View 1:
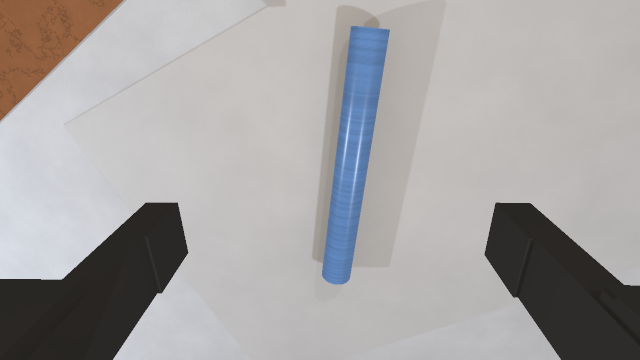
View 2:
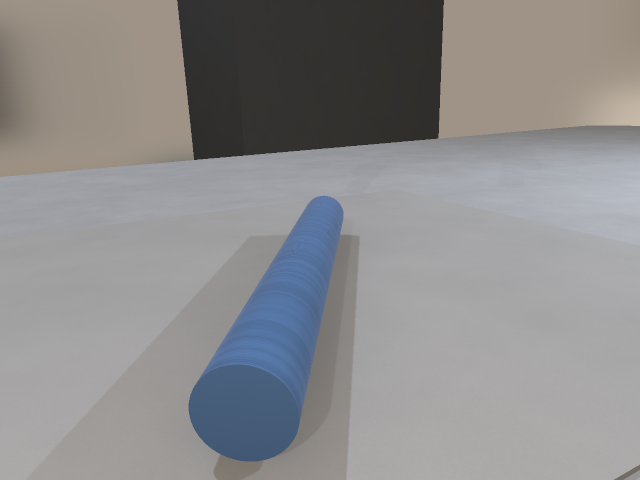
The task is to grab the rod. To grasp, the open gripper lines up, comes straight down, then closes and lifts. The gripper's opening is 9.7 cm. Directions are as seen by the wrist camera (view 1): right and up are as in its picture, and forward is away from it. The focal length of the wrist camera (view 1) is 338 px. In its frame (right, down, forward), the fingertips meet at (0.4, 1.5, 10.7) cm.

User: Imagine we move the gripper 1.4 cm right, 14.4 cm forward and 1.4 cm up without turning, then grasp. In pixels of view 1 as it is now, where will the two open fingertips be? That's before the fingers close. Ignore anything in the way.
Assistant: (279, 182) and (409, 182)

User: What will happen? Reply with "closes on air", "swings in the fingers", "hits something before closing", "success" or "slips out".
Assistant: success
